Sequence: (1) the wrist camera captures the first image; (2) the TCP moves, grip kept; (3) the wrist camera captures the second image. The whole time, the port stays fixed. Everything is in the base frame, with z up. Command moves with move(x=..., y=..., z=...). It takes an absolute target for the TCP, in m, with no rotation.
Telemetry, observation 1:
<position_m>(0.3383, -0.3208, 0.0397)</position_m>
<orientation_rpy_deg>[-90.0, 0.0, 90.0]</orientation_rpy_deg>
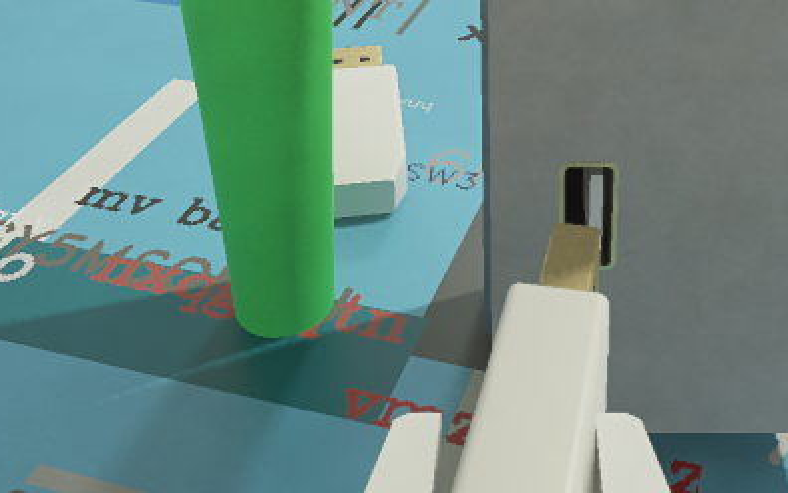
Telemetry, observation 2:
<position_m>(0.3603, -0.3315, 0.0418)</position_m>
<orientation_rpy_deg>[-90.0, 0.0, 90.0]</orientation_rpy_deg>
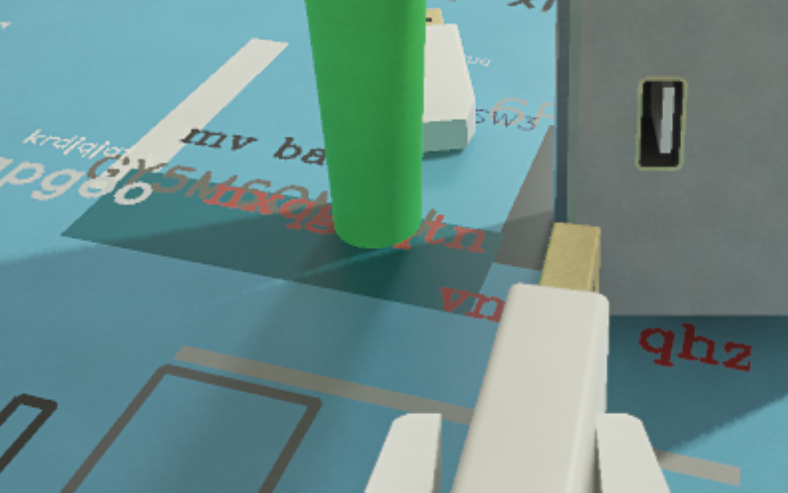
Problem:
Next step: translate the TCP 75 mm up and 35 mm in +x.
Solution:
move(x=0.3953, y=-0.3315, z=0.1168)
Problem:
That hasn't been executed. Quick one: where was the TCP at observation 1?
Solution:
(0.3383, -0.3208, 0.0397)
